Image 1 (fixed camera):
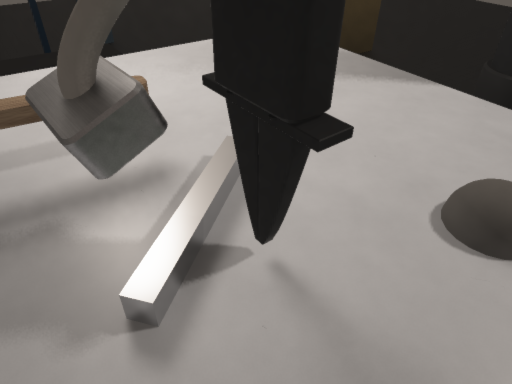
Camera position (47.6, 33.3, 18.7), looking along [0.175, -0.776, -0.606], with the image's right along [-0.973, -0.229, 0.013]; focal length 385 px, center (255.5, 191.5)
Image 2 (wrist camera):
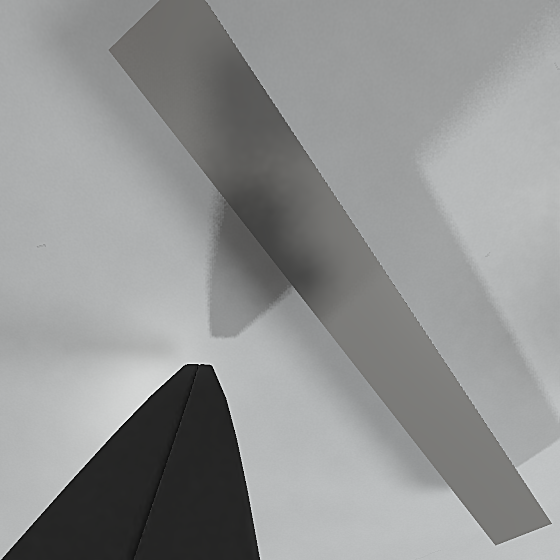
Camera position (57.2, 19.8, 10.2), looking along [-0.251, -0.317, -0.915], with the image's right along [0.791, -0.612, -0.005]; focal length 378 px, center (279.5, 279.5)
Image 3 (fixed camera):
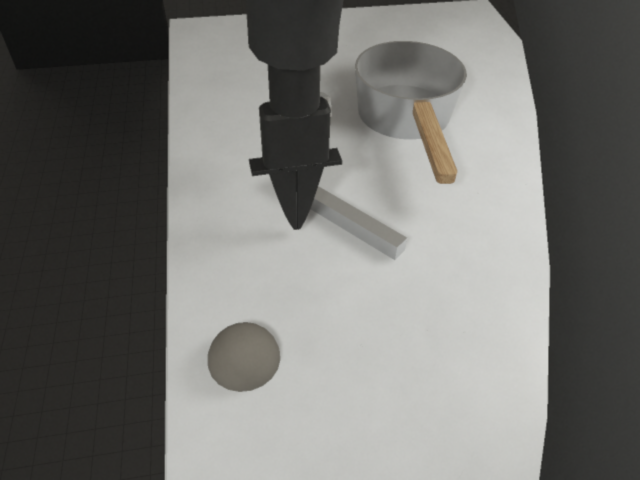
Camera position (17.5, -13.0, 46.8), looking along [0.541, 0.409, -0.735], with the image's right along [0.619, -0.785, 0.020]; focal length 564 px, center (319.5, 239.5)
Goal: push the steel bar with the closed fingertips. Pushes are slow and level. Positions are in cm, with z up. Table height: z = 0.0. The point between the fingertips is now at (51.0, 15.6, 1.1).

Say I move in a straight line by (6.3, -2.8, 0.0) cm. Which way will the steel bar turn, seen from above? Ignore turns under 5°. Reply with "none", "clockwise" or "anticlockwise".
none

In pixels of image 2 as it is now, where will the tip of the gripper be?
(435, 325)

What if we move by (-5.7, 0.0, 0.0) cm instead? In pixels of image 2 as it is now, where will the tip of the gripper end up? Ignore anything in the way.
(75, 457)
